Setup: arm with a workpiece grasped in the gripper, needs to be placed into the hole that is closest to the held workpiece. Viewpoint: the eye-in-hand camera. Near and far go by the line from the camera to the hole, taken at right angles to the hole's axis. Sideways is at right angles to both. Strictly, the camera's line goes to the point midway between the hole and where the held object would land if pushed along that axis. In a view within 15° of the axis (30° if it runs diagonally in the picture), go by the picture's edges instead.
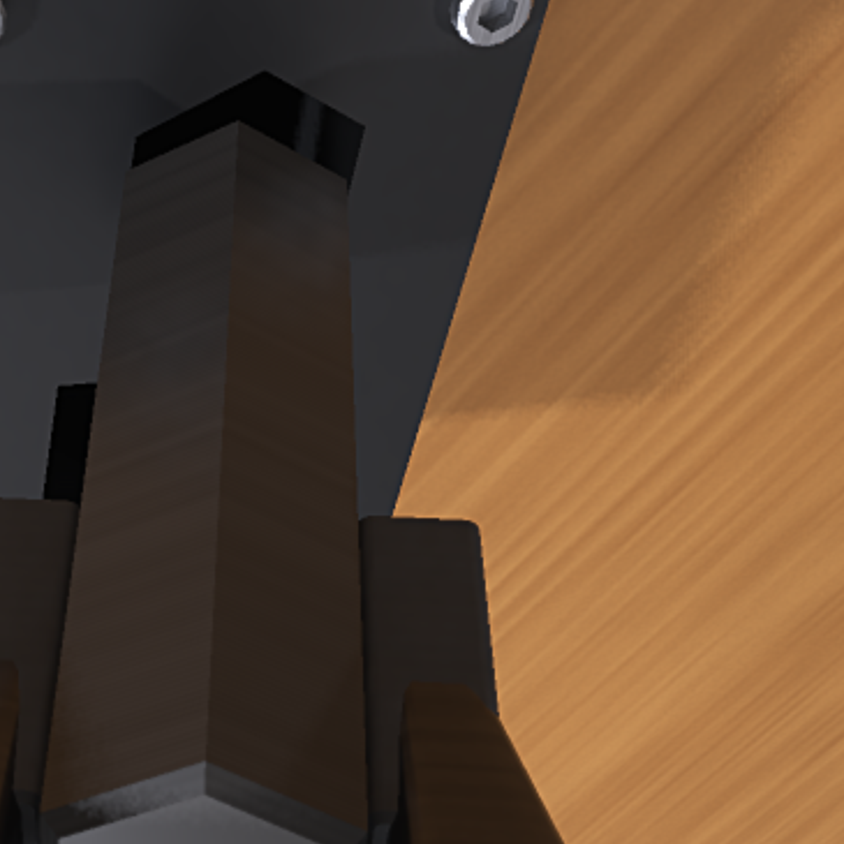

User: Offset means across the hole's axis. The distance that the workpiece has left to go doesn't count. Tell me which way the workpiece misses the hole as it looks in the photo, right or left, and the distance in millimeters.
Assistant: Left, 2 millimeters

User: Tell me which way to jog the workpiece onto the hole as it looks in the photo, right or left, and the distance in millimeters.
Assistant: Right, 2 millimeters

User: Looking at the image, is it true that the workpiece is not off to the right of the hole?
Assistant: Yes

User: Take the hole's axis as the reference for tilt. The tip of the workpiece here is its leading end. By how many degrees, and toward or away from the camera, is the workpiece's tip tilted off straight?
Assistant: 11 degrees, away from the camera.

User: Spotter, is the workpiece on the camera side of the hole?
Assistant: Yes

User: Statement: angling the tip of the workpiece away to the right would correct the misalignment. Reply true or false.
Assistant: false

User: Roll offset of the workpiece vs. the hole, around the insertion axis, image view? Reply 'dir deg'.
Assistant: ccw 7
